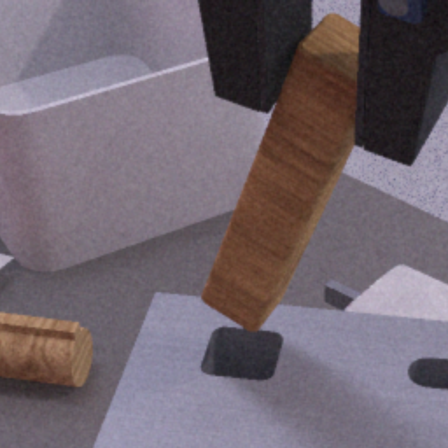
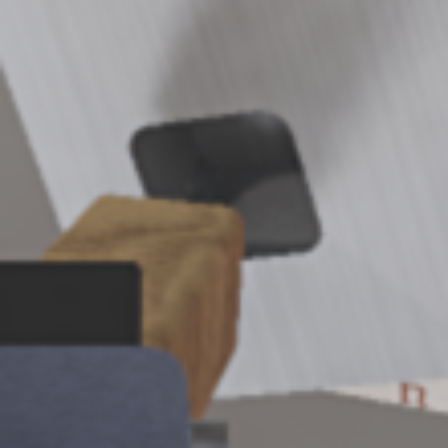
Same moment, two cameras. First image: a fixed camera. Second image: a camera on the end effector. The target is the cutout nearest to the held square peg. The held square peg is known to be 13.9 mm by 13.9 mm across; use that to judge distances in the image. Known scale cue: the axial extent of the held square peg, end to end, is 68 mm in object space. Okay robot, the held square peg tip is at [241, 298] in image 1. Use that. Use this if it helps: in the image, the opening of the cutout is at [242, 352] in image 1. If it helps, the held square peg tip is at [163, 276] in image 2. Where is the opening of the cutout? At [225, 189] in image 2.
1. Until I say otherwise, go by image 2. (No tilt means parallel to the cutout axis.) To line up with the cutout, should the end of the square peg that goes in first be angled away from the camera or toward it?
toward

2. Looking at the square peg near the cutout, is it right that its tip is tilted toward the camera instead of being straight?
No

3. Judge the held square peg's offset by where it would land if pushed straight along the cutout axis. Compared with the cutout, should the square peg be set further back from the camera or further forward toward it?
Further forward

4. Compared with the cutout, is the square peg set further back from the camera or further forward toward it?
Further back

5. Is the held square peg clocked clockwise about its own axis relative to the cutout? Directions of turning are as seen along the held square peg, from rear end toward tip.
Yes

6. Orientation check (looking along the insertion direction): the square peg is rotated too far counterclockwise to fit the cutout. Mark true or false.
False
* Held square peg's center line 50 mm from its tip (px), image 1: [315, 126]
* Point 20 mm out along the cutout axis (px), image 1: [237, 279]
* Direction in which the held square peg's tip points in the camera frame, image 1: [-0.33, 0.54, 0.78]
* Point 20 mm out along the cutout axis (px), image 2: [178, 325]
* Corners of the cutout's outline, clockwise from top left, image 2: [120, 128], [284, 106], [329, 251], [169, 268]
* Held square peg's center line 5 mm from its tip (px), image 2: [152, 292]
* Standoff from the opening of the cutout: 12.4 mm
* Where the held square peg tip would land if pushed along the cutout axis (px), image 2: [193, 195]
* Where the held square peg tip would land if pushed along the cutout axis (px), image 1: [244, 343]
